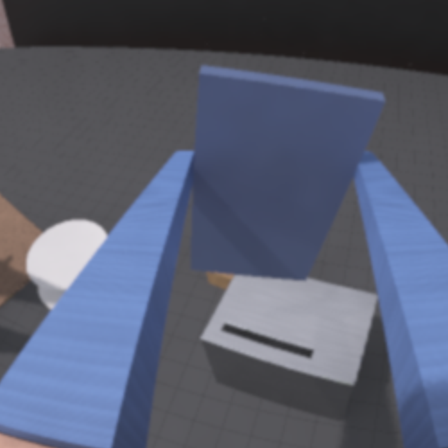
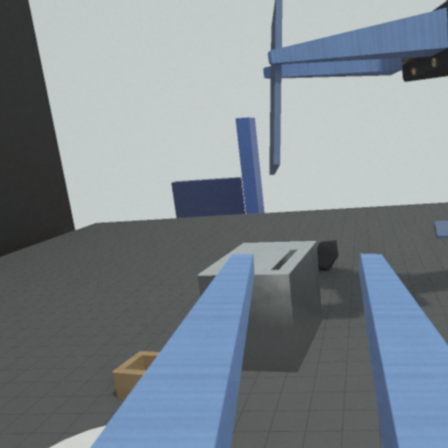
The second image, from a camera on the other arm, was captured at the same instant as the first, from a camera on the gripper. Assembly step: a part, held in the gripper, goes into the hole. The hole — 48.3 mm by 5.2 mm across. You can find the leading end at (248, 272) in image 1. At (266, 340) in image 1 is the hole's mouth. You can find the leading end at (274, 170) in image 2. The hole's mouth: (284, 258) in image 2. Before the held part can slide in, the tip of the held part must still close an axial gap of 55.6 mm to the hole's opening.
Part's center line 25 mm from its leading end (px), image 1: (257, 238)
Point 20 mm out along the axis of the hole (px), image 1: (264, 320)
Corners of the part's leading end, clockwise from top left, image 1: (191, 262), (305, 273), (305, 281), (190, 270)
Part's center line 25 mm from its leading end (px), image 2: (274, 127)
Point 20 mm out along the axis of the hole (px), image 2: (281, 227)
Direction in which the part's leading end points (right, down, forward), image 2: [-0.02, 1.00, 0.05]
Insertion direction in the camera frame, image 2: [0.07, 0.96, 0.25]
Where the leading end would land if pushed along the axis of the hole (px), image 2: (282, 261)
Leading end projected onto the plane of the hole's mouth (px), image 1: (256, 337)
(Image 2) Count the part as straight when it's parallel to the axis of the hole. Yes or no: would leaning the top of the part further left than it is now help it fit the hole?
yes
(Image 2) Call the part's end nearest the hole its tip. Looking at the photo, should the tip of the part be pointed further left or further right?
It should be pointed further right.
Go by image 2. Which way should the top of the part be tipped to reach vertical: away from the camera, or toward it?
toward
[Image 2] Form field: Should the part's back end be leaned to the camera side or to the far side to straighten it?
The back end should be leaned 12° to the camera side.
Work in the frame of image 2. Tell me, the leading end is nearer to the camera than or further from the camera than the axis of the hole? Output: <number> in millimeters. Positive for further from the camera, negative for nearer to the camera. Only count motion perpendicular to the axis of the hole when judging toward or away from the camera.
-4.9
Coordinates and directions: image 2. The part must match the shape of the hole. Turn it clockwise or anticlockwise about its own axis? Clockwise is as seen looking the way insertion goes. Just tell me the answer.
Clockwise
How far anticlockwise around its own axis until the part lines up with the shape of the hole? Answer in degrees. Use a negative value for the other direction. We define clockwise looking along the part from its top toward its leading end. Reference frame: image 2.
-20
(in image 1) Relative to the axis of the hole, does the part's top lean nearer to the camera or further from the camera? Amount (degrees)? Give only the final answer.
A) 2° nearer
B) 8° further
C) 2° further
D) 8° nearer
D
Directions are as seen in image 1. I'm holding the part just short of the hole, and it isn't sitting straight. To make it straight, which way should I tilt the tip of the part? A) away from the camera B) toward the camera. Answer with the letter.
B
